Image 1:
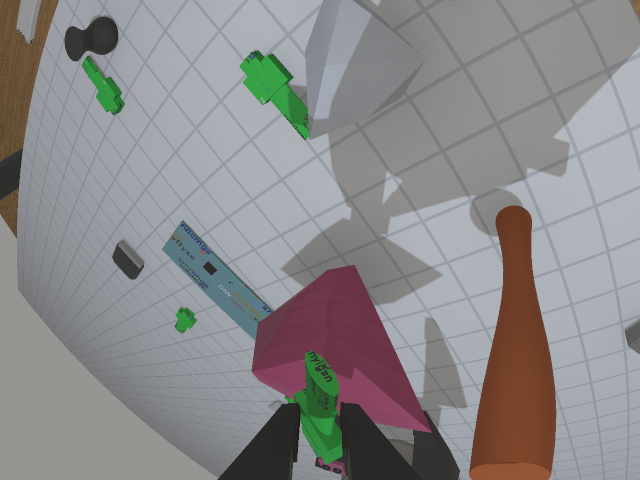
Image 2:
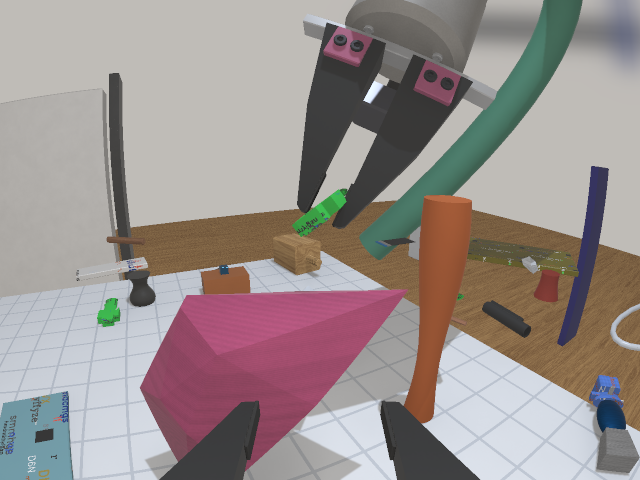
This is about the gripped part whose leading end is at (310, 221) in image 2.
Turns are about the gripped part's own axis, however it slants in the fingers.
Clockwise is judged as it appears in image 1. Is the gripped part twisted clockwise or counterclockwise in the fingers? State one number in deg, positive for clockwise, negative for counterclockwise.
-29.2
